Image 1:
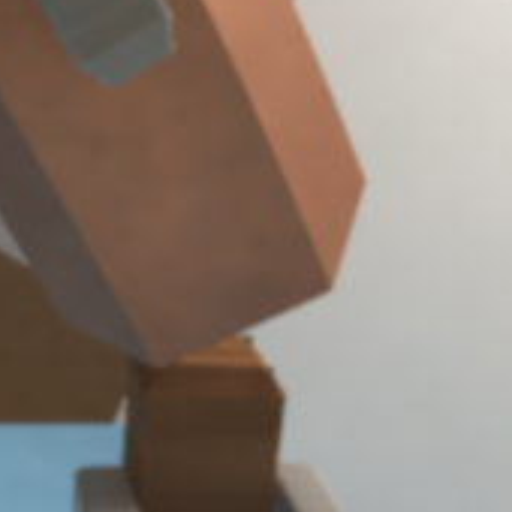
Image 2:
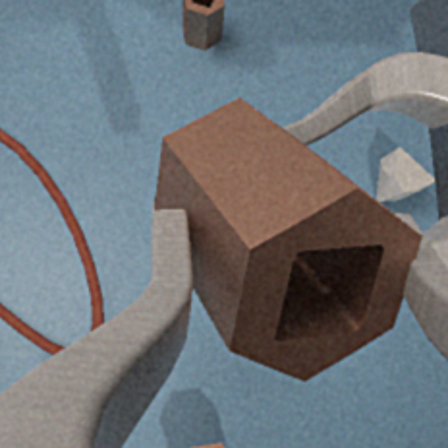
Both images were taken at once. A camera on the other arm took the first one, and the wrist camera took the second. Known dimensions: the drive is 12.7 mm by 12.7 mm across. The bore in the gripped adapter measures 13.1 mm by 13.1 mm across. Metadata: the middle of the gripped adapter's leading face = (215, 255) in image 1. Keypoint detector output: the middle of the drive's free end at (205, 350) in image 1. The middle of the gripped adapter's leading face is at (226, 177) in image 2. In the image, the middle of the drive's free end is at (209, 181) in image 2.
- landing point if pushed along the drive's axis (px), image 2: (219, 182)
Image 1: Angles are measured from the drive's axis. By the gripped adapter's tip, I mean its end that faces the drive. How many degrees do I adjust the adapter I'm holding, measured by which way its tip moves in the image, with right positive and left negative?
-26°
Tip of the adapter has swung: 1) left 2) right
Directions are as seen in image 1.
2
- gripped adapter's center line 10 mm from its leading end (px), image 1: (167, 157)
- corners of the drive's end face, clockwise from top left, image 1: (142, 331), (250, 333), (275, 371), (154, 368)
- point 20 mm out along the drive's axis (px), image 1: (220, 124)
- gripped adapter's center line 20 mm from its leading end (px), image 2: (274, 231)
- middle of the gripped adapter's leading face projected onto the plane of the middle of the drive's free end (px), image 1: (208, 357)
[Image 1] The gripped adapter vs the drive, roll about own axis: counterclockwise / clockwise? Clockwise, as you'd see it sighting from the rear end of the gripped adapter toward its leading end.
clockwise
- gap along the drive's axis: 9.1 mm
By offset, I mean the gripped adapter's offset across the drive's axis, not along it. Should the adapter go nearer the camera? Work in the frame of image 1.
No
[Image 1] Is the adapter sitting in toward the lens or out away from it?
in
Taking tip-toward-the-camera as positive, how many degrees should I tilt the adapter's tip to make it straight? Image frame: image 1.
21 degrees
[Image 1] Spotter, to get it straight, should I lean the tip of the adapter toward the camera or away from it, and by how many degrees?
Toward the camera, 21°
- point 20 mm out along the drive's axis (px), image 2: (223, 168)
